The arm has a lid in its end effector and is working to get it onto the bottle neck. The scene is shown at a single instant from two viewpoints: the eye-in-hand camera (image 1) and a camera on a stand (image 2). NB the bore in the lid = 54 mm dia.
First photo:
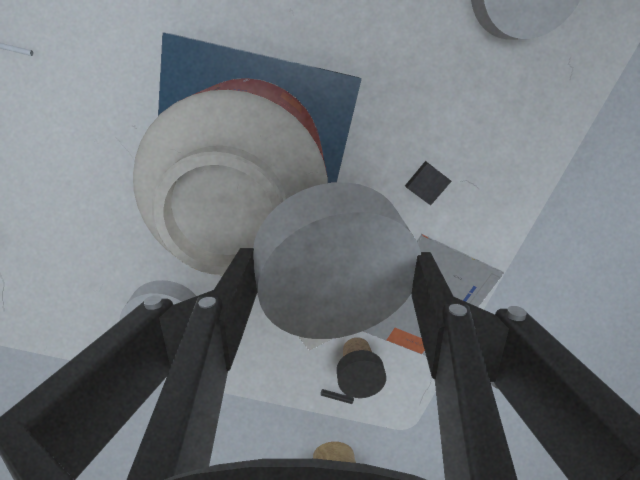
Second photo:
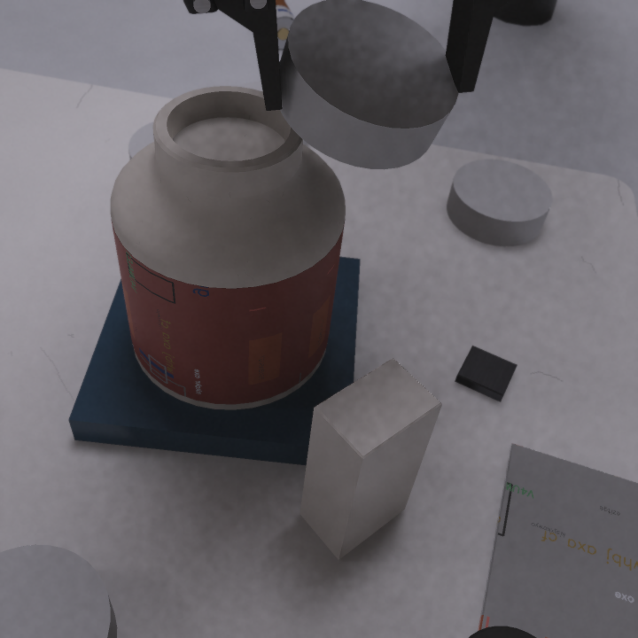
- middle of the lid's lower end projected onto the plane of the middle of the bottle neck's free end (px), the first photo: [327, 235]
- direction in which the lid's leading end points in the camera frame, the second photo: [-0.28, 0.49, 0.83]
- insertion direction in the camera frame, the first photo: [-0.04, -0.42, 0.91]
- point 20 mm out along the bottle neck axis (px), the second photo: [228, 71]
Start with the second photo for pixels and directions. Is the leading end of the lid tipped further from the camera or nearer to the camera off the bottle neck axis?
further
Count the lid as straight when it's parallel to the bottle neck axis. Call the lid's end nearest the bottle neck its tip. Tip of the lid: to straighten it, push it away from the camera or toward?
Toward
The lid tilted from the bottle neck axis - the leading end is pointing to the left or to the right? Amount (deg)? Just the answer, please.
left, 11.7 degrees
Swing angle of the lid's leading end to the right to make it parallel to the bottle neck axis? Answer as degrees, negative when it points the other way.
11.7
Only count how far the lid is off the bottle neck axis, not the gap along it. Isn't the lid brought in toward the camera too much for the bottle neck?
Yes
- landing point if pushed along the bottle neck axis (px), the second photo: [352, 136]
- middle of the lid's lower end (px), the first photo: [329, 249]
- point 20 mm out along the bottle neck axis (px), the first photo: [209, 240]
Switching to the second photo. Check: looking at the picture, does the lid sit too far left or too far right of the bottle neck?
Too far right
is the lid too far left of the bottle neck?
no
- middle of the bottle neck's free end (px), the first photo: [219, 218]
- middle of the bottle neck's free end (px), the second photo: [229, 124]
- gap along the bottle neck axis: 13 mm
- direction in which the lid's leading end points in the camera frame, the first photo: [-0.21, -0.60, 0.77]
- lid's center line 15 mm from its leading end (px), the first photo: [339, 275]
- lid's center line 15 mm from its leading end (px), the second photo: [371, 69]
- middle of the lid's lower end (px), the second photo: [356, 104]
